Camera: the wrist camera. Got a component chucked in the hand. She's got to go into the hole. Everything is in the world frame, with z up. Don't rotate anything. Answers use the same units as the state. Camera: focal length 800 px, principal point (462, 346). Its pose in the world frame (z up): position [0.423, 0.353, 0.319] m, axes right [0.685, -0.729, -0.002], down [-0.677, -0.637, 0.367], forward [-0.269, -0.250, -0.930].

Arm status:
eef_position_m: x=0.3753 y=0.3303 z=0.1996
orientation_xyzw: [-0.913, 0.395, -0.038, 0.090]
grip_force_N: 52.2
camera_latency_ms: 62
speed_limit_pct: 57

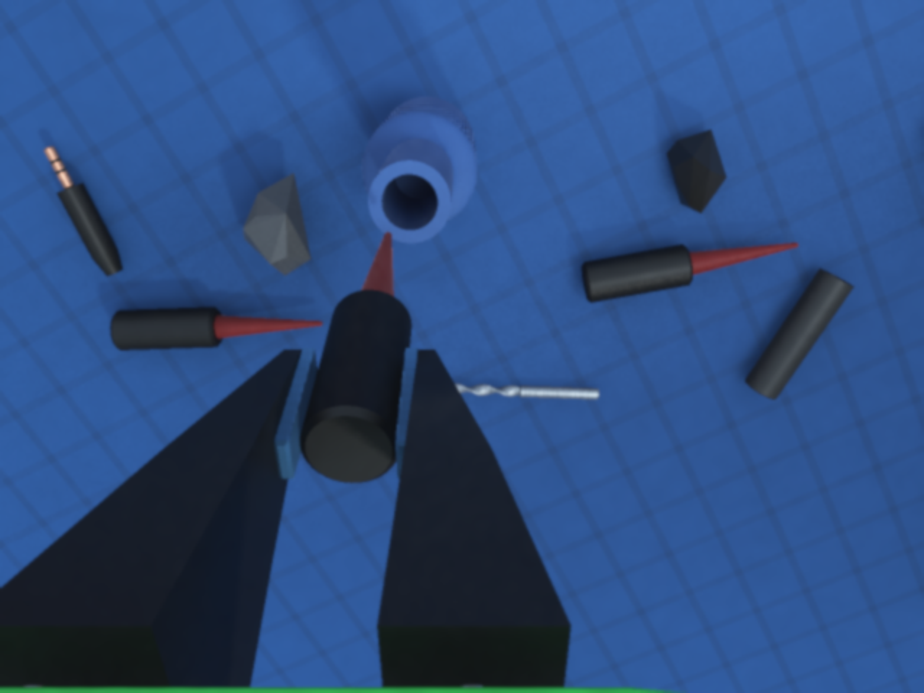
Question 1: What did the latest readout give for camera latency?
62 ms

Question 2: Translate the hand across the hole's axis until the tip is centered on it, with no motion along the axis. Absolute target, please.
x=0.3827 y=0.3311 z=0.1996
